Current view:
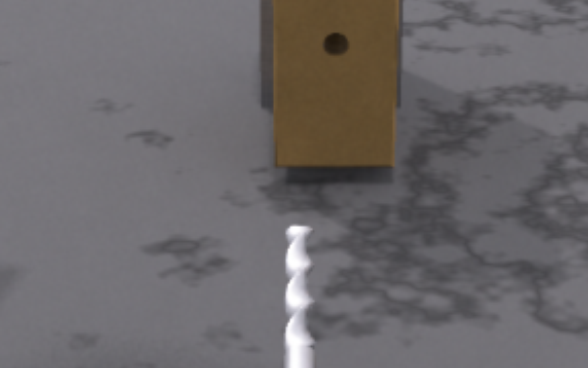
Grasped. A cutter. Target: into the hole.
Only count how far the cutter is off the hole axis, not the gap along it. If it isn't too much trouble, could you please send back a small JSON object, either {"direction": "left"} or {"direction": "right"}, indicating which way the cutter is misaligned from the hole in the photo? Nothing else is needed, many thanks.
{"direction": "left"}
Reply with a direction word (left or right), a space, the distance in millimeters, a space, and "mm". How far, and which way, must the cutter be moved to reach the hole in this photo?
right 5 mm
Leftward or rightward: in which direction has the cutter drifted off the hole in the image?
Leftward
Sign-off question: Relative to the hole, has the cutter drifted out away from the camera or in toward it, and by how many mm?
Out away from the camera, 8 mm
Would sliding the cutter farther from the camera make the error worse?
Yes
